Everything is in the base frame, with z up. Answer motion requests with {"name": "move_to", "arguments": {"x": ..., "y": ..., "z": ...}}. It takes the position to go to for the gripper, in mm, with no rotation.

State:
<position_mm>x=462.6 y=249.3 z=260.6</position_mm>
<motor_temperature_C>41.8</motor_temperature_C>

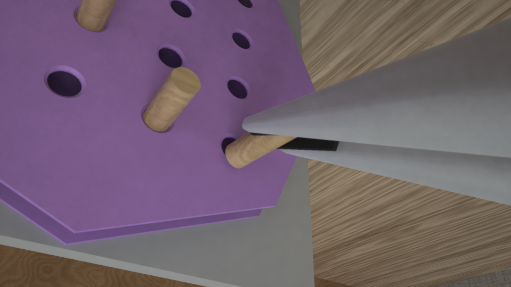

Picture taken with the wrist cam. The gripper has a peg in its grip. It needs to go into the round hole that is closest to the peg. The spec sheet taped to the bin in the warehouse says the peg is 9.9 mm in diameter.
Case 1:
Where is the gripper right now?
x=462.6 y=249.3 z=260.6
